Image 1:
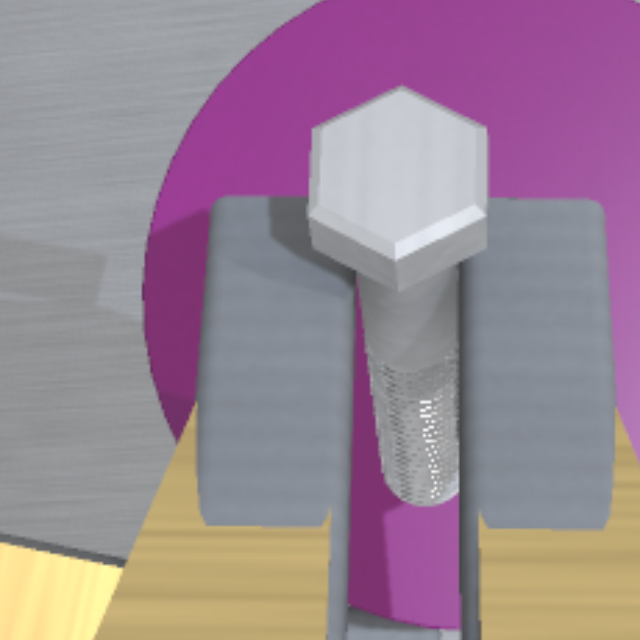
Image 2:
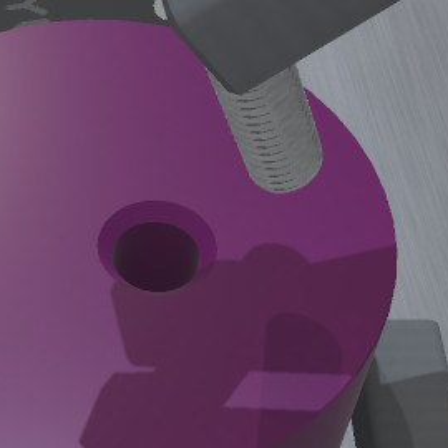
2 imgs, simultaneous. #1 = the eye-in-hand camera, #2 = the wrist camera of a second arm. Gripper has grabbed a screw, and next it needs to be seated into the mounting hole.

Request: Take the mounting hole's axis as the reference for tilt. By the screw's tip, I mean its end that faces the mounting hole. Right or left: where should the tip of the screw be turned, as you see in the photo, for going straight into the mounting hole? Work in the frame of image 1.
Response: left

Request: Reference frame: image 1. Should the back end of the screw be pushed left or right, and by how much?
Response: Right, 3°

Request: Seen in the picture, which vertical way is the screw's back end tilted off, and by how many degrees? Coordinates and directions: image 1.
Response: Up, 21°

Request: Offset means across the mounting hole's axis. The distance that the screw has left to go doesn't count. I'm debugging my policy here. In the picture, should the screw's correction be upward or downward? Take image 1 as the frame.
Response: Upward

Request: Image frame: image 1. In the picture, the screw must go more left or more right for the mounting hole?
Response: More right

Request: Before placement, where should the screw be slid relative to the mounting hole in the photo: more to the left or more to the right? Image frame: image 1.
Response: It should be slid more to the right.
